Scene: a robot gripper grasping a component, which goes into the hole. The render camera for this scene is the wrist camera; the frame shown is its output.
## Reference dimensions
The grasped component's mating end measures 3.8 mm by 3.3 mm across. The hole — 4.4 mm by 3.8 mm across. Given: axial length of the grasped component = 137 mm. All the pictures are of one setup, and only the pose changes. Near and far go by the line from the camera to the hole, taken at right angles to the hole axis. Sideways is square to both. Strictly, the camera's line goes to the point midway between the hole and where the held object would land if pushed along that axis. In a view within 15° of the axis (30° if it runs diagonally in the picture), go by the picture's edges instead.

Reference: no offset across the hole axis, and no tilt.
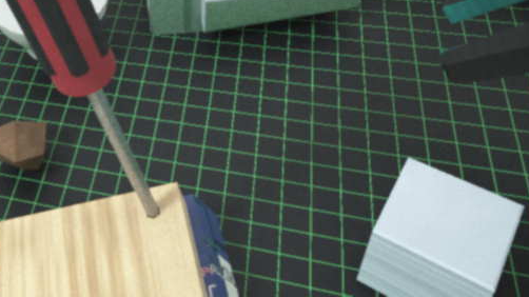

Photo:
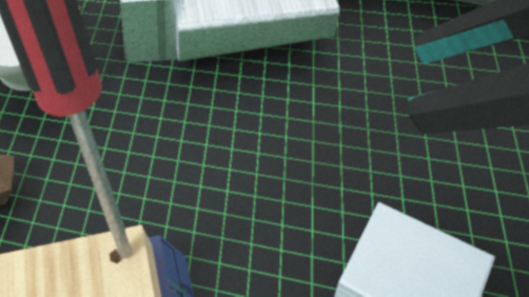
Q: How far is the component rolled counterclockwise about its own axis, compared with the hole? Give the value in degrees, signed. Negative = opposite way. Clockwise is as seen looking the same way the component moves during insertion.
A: 0
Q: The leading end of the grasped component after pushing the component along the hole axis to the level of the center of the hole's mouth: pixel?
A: [126, 254]
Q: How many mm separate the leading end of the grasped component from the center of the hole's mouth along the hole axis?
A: 0.7 mm

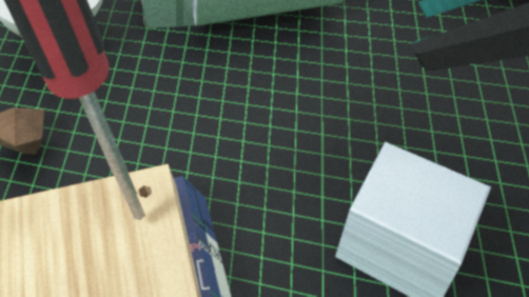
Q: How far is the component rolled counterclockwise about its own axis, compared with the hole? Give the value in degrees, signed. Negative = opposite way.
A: 11
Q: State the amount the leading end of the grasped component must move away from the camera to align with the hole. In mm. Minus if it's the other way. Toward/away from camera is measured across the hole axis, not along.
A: 9.5
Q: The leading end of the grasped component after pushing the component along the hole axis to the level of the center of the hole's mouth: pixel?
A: [143, 224]
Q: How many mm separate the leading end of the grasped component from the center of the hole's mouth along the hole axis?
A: 5.3 mm

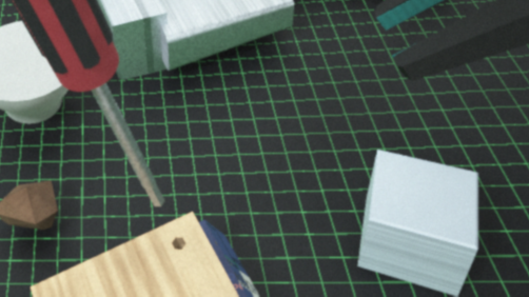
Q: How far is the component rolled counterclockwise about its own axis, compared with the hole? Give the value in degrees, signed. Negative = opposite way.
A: 2
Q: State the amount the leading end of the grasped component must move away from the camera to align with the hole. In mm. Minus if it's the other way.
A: 0.0
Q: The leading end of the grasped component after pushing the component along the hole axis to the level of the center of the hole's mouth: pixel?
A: [178, 243]
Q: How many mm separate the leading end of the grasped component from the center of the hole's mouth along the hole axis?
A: 24.8 mm

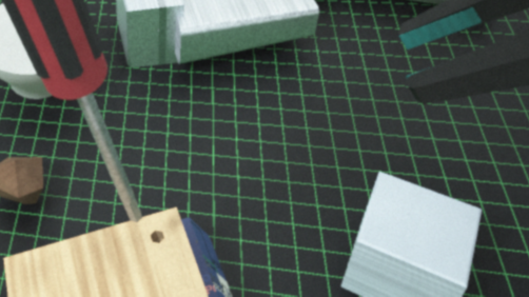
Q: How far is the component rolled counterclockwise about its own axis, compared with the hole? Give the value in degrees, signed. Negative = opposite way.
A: -3
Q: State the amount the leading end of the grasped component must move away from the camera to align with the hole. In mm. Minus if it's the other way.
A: 2.3
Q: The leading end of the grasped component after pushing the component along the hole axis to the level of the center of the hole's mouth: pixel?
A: [148, 247]
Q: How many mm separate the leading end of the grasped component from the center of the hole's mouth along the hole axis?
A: 17.5 mm

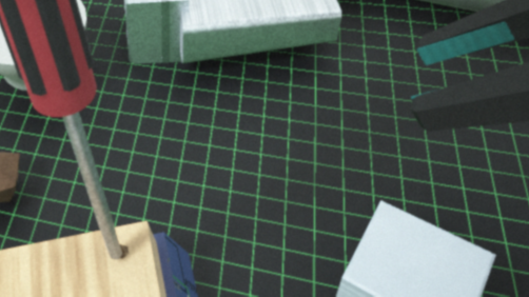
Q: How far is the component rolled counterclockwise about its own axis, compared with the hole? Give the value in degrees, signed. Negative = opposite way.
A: 20
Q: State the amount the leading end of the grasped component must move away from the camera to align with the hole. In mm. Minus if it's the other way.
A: 1.2
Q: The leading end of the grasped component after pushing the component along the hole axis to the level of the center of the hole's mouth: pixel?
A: [117, 258]
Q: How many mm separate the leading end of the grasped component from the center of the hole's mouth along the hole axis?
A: 2.2 mm

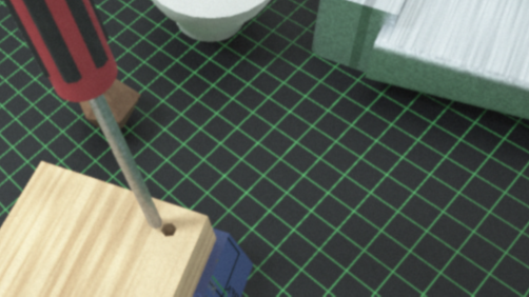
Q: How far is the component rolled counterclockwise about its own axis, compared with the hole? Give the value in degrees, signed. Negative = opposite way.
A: 18
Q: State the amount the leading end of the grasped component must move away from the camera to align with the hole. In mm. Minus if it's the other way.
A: -2.2
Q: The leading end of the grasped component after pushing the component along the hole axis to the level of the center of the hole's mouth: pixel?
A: [157, 226]
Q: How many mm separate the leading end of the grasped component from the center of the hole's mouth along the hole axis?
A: 1.8 mm

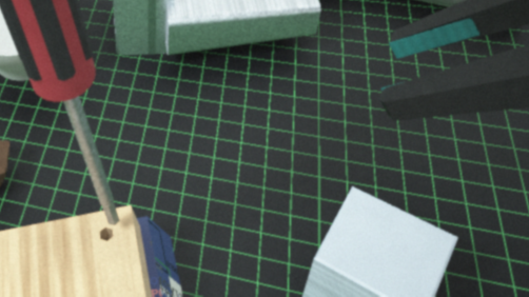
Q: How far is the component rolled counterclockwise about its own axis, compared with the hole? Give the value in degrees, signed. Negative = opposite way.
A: 9
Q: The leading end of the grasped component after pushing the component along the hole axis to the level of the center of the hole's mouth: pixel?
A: [117, 228]
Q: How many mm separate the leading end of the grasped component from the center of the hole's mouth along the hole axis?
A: 5.1 mm
